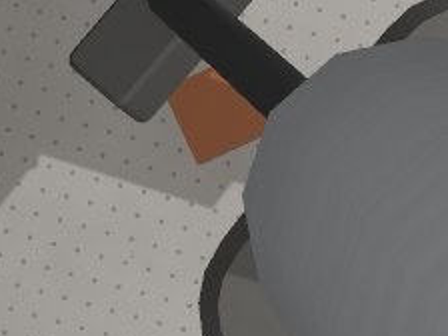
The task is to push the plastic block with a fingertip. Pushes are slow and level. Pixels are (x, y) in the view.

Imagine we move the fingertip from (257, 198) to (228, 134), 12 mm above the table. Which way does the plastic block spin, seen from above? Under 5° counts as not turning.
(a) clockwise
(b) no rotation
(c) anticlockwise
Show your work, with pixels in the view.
In the view, it goes mostly up.
The center of mass is at (219, 111).
The push's line passes through the center of mass.
Pushing up, through the center of mass, slides it with almost no turn.
Answer: b
